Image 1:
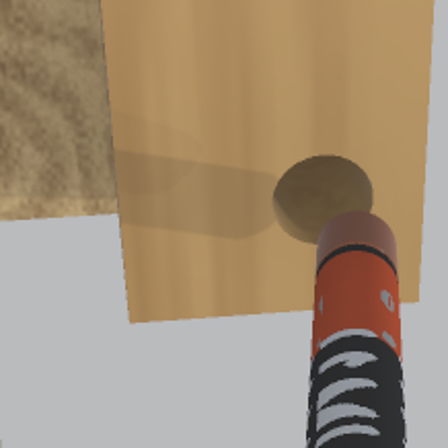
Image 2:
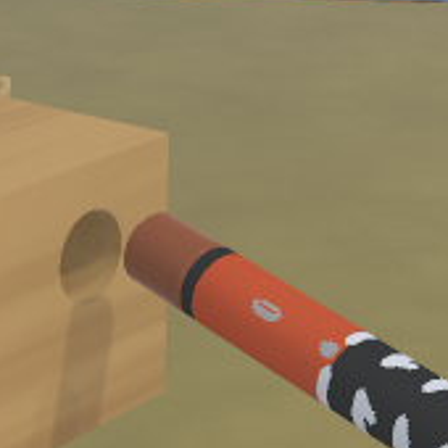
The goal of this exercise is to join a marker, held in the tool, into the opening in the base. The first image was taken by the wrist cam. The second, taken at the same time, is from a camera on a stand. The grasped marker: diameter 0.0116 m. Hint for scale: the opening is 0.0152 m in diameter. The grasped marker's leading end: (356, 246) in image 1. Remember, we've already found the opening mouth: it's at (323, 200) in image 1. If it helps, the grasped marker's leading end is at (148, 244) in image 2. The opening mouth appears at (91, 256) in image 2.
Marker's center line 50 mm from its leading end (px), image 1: (356, 399)
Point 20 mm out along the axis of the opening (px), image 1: (343, 275)
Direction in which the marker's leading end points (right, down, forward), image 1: [-0.01, -0.52, 0.85]
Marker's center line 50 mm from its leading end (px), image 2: (389, 396)
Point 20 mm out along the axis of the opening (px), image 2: (195, 286)
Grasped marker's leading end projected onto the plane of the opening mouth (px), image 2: (99, 231)
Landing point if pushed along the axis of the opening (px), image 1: (346, 211)
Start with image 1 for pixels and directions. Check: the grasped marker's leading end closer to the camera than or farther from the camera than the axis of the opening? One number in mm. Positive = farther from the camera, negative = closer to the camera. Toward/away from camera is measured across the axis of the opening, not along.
2.9
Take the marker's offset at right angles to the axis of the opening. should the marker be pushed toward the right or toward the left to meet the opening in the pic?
toward the left
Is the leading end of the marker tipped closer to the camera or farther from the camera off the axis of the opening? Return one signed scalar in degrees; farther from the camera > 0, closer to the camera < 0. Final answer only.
13
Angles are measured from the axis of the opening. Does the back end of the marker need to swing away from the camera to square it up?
Yes
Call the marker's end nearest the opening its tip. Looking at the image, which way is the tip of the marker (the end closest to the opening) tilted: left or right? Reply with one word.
right
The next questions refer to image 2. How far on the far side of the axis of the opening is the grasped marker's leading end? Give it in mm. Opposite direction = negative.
0.4
